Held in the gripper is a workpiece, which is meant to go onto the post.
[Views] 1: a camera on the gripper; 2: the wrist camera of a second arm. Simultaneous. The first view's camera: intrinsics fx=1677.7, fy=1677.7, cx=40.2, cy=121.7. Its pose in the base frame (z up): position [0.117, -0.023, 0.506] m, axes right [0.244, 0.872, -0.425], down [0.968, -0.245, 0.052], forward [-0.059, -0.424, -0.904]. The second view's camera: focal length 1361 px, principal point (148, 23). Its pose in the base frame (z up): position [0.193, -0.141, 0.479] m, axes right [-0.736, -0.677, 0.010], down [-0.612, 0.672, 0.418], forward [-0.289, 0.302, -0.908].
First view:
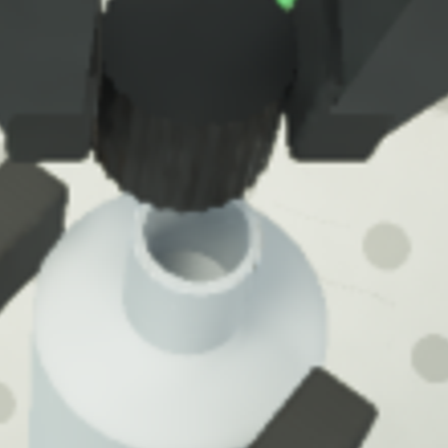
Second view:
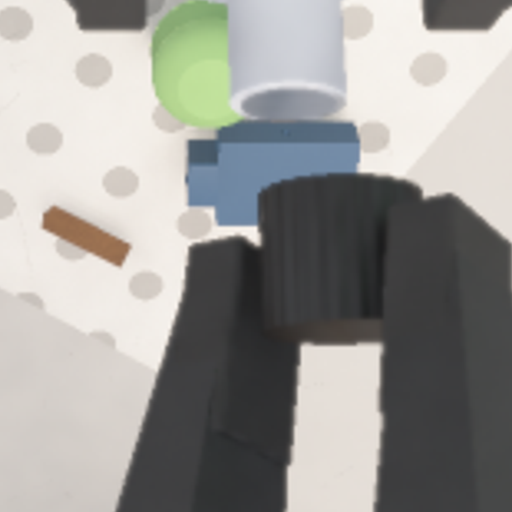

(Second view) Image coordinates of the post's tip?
(288, 104)
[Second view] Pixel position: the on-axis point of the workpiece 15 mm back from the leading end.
(345, 311)
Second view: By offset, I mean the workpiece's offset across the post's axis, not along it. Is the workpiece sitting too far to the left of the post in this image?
No
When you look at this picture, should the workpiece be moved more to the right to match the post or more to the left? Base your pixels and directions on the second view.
left
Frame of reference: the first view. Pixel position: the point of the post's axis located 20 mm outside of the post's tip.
(214, 145)
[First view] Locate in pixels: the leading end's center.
(180, 131)
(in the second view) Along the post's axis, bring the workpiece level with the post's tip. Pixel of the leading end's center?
(335, 114)
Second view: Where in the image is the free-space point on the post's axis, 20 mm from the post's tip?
(294, 258)
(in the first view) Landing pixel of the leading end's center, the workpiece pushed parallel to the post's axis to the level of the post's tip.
(172, 178)
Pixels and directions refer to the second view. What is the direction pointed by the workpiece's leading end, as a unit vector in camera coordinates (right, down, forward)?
[0.00, -0.93, 0.37]
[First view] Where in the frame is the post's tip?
(196, 233)
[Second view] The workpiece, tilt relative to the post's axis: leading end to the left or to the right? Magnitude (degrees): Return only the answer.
Right, 0.3°
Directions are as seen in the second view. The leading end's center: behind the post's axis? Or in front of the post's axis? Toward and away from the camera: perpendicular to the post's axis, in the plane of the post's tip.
Behind
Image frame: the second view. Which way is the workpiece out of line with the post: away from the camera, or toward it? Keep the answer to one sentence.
It is out of line away from the camera.
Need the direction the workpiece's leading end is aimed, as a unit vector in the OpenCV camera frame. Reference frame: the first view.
[-0.03, 0.54, 0.84]
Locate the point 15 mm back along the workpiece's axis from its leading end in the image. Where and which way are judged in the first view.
(195, 55)
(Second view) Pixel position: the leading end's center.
(339, 194)
